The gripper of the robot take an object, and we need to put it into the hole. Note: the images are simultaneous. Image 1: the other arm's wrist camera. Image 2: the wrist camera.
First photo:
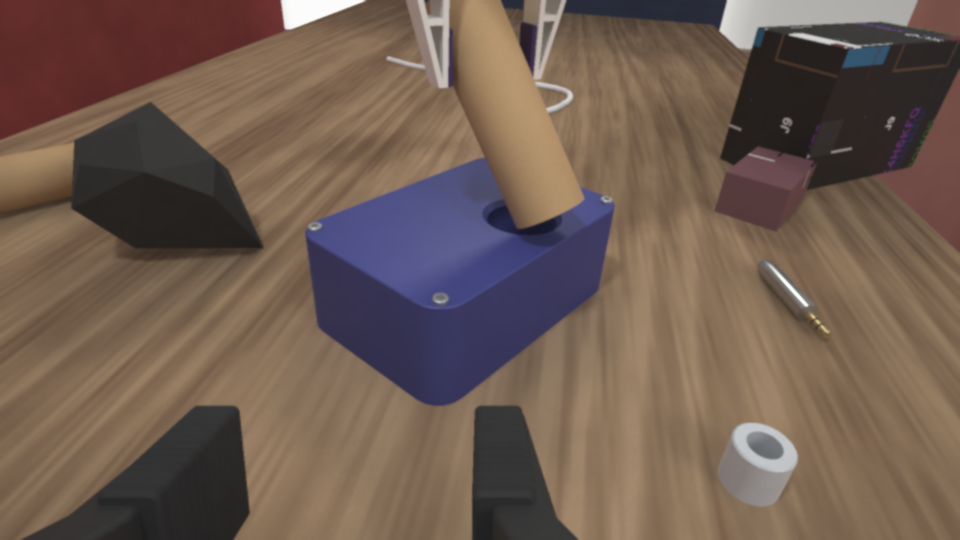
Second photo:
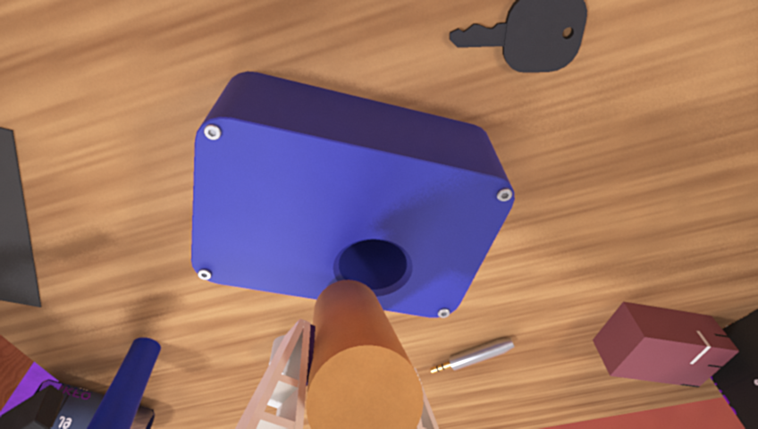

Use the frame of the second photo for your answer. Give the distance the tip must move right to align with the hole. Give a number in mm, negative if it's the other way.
9.8
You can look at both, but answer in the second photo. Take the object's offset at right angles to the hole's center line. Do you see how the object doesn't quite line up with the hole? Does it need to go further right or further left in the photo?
It needs to go further right.
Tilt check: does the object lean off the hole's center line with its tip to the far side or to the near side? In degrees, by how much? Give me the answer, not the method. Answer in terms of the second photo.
Far side, 34 deg
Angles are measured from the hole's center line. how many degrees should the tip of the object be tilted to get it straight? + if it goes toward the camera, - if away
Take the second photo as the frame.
+34°
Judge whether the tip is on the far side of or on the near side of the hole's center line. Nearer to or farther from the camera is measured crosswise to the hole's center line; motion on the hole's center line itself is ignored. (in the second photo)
Far side
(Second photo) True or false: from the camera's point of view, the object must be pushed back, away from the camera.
False
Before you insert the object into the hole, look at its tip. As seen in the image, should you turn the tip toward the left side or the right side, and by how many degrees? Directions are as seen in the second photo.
The right side, 5 degrees
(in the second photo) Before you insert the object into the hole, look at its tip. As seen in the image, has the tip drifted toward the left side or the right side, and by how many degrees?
The left side, 5 degrees
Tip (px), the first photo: [550, 212]
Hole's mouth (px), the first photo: [522, 215]
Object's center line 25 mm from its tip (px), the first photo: [521, 146]
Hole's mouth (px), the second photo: [372, 269]
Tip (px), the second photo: [347, 312]
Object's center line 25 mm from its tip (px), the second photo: [350, 331]
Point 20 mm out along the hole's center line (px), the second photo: [373, 308]
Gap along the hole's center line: 9.4 mm
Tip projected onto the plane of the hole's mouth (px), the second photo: [347, 294]
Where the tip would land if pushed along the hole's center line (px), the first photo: [547, 236]
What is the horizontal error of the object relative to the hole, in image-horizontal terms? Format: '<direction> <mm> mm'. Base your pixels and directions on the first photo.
right 10.0 mm
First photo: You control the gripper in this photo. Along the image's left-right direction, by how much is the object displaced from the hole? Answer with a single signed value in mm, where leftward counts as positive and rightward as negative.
-10.0 mm
